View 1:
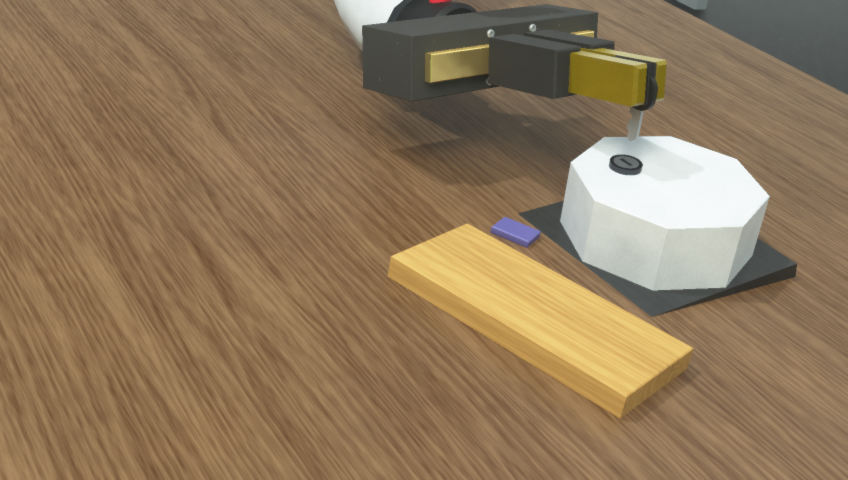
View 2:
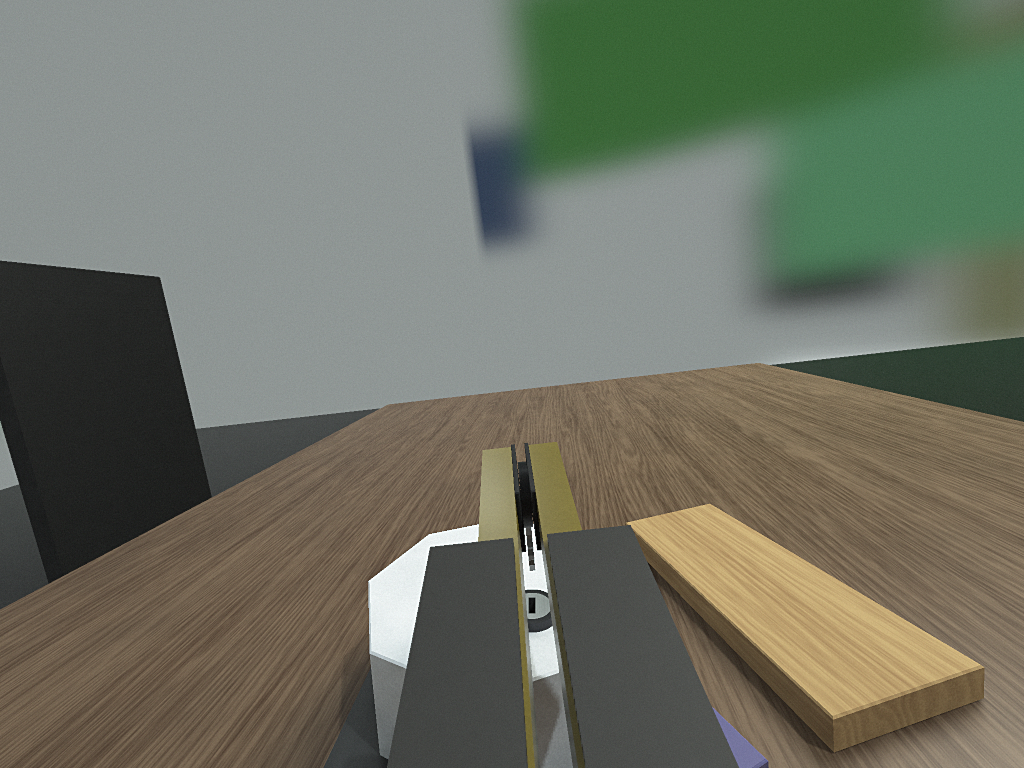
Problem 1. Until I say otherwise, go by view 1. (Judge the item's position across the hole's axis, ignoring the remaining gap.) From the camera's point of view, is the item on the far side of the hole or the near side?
The near side
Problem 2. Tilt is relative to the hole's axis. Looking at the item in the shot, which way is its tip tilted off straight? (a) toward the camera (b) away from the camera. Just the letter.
a
